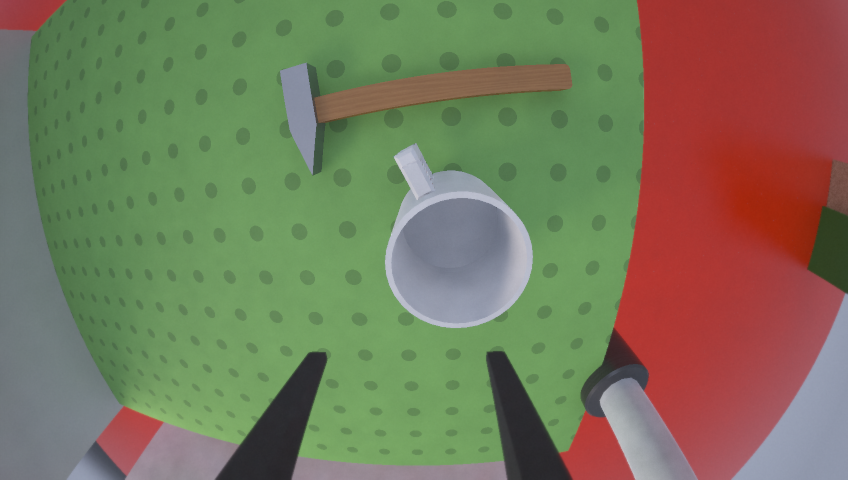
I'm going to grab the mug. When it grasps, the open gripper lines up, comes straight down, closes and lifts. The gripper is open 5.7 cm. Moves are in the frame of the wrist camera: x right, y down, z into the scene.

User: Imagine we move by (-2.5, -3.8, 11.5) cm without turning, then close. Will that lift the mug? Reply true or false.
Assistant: true

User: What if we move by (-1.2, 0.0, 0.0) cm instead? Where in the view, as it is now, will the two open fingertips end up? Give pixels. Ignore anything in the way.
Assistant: (296, 353) and (451, 356)

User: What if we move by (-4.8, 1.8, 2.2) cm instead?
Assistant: (248, 365) and (363, 375)

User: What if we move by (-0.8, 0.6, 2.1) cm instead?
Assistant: (324, 351) and (457, 352)
